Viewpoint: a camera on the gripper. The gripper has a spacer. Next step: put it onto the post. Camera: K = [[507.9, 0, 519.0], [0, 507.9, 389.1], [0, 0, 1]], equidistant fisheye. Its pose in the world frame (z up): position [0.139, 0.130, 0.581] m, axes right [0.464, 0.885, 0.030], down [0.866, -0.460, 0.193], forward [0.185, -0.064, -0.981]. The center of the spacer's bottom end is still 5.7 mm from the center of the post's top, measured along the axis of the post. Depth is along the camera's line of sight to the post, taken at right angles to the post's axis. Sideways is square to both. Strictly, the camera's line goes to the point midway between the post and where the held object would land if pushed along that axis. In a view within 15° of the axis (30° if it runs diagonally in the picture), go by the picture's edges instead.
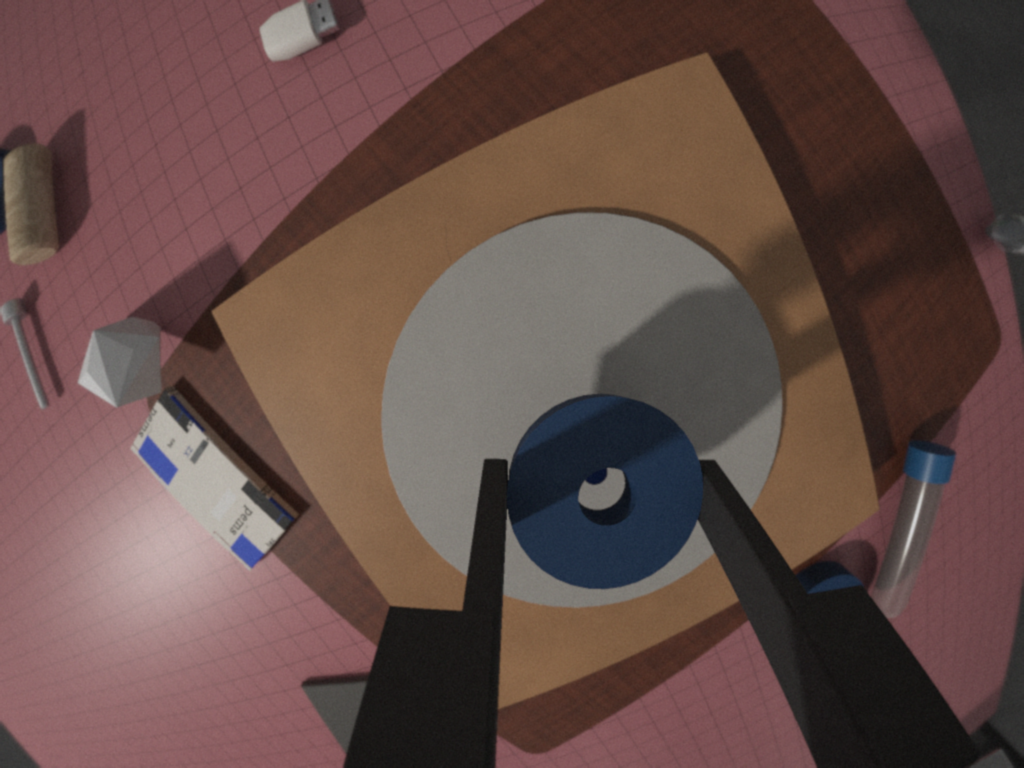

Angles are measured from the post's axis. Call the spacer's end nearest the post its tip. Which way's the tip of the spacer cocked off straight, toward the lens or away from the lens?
Away
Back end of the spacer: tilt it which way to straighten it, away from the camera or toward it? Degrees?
Away from the camera, 9°
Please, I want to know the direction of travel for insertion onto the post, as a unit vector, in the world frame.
[0.00, 0.00, -1.00]
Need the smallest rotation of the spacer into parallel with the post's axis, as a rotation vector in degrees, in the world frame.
[3, 9, 0]
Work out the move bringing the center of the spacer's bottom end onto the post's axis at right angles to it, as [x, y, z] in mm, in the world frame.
[-0.7, 0.5, 0.0]
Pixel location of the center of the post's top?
[595, 473]
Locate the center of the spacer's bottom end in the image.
[598, 483]
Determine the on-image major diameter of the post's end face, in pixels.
25 px
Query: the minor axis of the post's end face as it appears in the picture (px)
23 px
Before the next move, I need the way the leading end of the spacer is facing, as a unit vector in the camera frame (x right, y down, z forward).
[0.00, -0.04, 1.00]
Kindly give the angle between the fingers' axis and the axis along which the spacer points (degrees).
17°
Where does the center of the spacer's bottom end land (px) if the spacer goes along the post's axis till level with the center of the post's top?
[594, 476]
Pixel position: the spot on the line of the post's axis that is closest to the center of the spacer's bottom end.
[599, 480]
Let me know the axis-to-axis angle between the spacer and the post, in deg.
9°
